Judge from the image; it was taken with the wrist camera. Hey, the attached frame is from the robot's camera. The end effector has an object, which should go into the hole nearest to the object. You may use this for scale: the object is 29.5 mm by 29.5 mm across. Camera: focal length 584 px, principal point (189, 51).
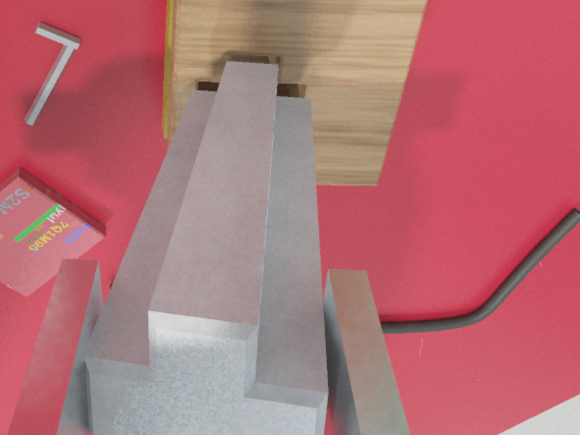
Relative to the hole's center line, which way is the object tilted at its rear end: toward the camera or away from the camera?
Toward

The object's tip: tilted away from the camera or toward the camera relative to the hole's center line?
Away

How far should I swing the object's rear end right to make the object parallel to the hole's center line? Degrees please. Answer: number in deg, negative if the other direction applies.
10

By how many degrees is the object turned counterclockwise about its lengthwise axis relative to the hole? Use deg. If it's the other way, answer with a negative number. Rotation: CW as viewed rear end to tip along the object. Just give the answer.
3

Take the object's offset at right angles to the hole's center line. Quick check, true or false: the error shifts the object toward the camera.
True

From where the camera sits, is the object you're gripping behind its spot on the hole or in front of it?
In front

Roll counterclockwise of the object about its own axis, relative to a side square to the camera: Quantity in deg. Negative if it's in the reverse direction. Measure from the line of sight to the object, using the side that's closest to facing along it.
6

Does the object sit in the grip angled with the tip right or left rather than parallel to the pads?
Right

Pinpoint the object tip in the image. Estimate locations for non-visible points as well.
(250, 115)

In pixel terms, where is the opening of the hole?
(250, 104)

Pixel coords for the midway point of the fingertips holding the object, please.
(211, 311)

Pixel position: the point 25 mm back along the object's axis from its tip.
(241, 165)

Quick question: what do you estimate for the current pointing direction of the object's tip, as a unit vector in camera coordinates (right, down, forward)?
[0.17, -0.33, 0.93]

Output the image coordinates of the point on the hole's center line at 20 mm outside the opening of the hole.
(261, 149)

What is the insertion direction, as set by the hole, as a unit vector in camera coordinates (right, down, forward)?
[-0.04, -0.48, 0.88]

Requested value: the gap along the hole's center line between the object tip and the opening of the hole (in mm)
12.1

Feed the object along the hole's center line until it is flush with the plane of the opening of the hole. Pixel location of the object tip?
(244, 89)
